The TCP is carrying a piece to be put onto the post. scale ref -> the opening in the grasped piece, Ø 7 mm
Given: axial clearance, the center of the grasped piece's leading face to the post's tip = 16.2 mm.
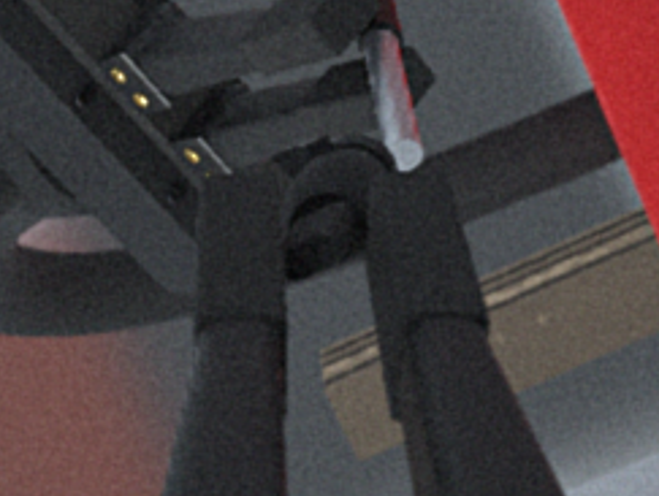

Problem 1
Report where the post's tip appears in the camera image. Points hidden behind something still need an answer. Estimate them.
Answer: (403, 155)
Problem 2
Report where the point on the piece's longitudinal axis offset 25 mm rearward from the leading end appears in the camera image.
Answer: (339, 206)
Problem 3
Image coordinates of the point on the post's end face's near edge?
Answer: (400, 139)
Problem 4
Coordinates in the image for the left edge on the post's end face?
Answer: (384, 158)
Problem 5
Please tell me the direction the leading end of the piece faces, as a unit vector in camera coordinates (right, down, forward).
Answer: [0.17, -0.19, 0.97]
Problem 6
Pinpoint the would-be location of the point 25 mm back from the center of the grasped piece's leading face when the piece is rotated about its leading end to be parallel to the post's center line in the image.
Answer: (373, 282)
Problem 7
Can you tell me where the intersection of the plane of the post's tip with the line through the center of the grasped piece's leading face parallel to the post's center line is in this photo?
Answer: (349, 116)
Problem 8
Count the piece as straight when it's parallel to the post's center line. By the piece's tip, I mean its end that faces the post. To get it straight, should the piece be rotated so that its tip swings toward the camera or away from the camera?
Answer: Toward the camera
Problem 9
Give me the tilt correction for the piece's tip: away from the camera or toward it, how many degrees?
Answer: Toward the camera, 28°
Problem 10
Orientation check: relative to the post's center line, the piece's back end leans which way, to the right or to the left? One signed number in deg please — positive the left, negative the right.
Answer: 6
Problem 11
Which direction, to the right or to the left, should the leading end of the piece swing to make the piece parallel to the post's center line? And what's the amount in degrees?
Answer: left, 6 degrees
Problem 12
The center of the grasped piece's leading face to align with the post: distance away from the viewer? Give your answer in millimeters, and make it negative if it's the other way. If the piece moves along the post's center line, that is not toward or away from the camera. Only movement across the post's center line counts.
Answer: 9.7
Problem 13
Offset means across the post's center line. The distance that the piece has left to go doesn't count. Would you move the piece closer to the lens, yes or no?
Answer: No
